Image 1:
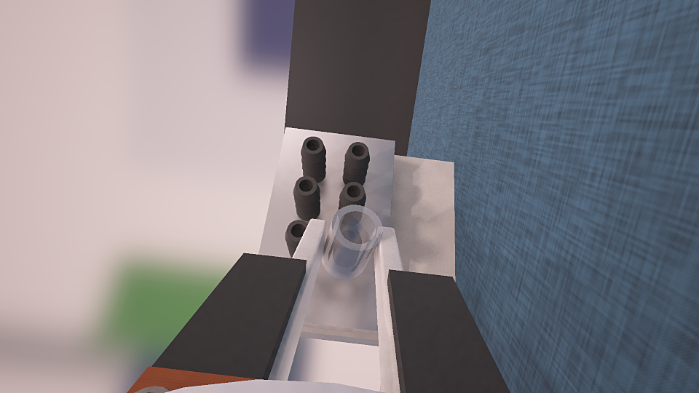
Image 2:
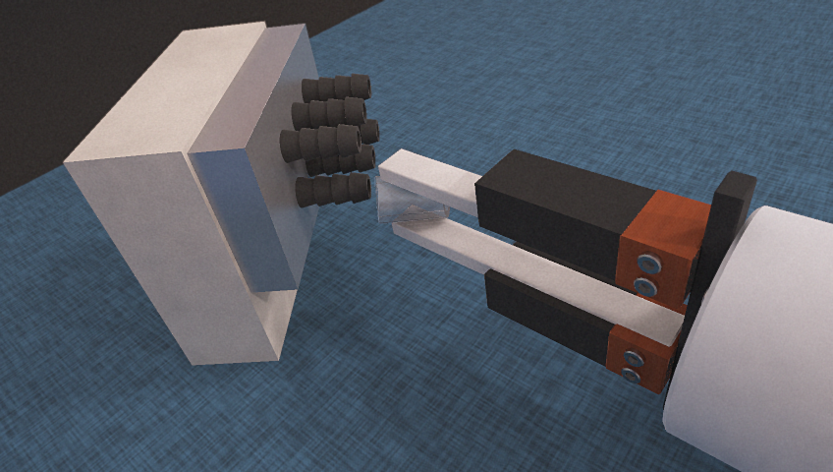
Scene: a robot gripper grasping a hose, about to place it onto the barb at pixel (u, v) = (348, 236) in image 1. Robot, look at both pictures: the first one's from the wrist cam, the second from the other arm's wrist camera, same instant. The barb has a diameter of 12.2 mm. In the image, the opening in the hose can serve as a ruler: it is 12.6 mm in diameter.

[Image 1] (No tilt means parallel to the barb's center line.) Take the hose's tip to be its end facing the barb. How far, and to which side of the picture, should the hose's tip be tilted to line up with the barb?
6° to the right
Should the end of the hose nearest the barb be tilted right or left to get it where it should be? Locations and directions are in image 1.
right
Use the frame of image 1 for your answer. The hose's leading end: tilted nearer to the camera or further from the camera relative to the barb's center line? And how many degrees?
Nearer, 10°
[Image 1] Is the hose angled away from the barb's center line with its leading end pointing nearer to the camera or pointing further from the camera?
Nearer
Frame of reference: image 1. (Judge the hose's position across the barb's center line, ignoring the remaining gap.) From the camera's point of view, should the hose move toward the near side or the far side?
Toward the far side.
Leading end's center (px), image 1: [343, 258]
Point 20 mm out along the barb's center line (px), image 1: [352, 219]
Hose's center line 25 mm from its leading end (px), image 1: [357, 228]
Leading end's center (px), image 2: [376, 200]
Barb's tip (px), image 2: [369, 186]
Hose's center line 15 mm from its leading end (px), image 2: [417, 196]
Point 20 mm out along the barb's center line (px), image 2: [420, 182]
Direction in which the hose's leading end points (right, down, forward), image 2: [-0.99, 0.10, -0.10]
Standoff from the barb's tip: 4.2 mm
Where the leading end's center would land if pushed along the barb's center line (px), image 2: [365, 201]
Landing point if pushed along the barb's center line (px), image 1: [343, 261]
